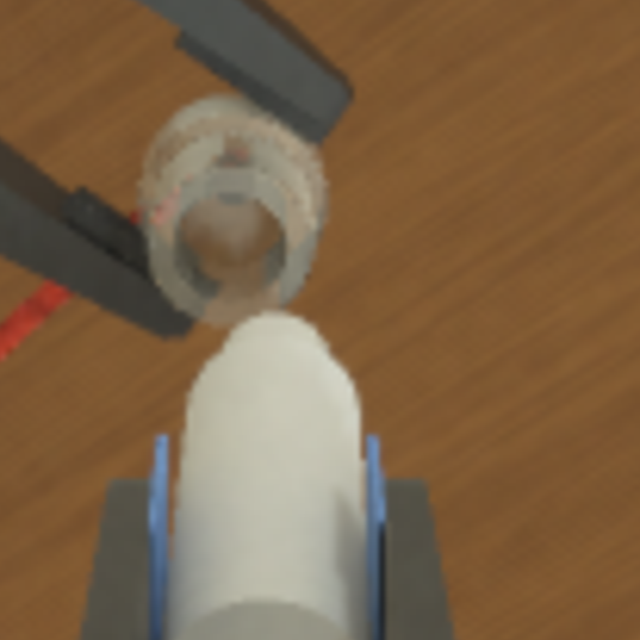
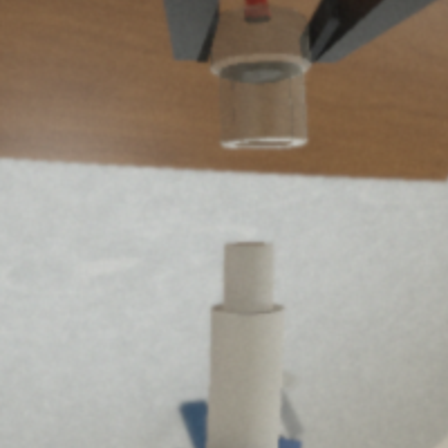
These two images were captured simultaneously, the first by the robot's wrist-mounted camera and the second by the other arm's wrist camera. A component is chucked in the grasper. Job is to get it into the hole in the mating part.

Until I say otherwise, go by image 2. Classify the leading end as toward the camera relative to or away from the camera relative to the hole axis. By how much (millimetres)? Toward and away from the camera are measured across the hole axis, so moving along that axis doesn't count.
away, 5.8 mm

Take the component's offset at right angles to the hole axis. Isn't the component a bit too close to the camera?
No

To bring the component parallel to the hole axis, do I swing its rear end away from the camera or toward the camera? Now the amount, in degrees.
away, 0.5°
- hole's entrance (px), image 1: (230, 248)
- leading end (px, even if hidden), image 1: (274, 364)
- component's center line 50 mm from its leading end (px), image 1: (267, 614)
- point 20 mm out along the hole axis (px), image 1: (226, 315)
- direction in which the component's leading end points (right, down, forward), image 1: [0.01, -0.22, 0.98]
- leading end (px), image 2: (249, 243)
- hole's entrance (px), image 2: (263, 144)
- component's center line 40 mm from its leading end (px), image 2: (242, 437)
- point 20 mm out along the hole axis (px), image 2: (265, 253)
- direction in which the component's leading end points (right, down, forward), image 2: [0.01, -0.99, 0.13]
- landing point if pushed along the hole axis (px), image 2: (247, 147)
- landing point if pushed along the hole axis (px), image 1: (274, 299)
